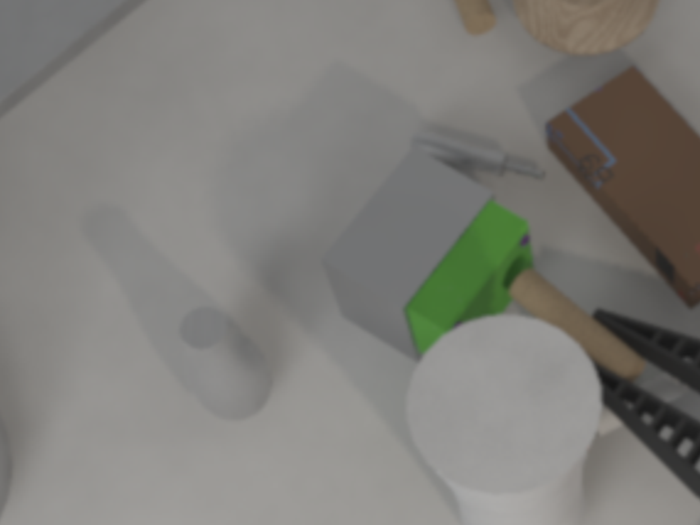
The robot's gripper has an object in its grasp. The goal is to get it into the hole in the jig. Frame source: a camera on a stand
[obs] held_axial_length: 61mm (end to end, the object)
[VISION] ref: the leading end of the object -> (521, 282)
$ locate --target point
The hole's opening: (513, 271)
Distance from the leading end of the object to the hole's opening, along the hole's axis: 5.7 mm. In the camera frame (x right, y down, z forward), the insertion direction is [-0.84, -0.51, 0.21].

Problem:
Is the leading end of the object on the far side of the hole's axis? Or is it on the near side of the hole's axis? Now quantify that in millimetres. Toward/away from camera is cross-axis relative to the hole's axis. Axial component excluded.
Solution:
Can't tell exactly from this view: probably between 5 mm to the near side and 9 mm to the far side. I'd look again from closer, or from another side.
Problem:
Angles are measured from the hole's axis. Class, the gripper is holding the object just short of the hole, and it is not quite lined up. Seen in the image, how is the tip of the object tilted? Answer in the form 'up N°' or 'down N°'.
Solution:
up 9°
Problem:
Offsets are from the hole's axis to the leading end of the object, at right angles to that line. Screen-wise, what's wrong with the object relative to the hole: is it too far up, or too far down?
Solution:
It's too far down on the screen.
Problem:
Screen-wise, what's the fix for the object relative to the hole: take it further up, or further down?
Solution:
Take it further up on the screen.
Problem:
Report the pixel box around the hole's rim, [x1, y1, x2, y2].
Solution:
[502, 253, 525, 288]
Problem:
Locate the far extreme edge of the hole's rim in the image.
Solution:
(519, 274)
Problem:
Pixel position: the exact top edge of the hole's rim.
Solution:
(524, 253)
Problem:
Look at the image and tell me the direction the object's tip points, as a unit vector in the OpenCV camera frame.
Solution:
[-0.74, -0.62, 0.26]
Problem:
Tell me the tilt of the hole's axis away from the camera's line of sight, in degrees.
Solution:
72
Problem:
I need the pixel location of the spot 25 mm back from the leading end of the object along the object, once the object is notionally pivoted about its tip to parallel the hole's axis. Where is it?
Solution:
(573, 313)
